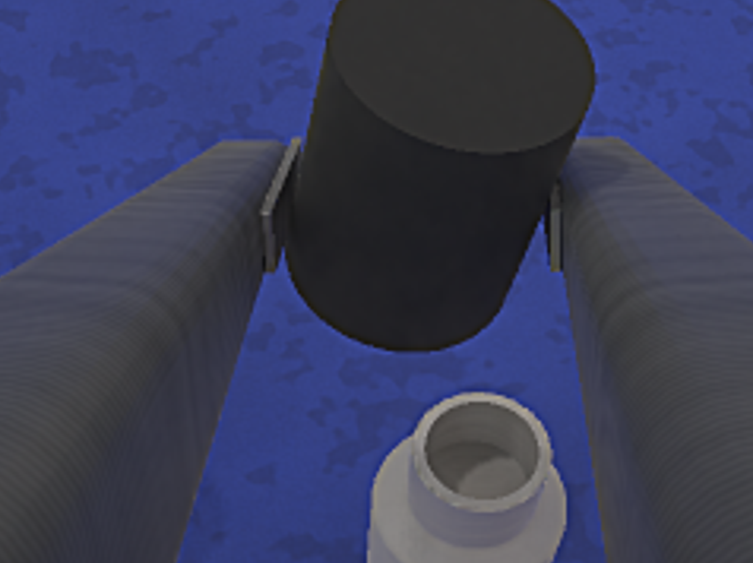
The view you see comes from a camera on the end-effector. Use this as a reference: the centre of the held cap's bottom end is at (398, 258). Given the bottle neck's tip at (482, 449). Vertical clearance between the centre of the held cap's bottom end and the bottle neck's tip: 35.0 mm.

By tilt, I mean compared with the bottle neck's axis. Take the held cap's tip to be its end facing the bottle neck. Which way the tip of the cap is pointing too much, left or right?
It points too much to the left.

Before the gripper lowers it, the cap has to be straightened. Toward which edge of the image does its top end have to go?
Left

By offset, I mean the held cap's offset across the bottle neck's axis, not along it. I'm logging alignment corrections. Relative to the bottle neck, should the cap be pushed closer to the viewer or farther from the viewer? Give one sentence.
It should be pushed farther from the viewer.

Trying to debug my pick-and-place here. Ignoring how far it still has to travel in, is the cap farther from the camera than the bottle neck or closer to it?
Closer
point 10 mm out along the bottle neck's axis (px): (492, 404)
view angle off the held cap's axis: 38 degrees
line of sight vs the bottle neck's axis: 29 degrees
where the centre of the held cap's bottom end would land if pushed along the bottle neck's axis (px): (381, 450)

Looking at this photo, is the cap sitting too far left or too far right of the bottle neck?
It's sitting too far left.

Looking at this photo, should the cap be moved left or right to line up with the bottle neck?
It should be moved right.
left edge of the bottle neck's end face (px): (412, 439)
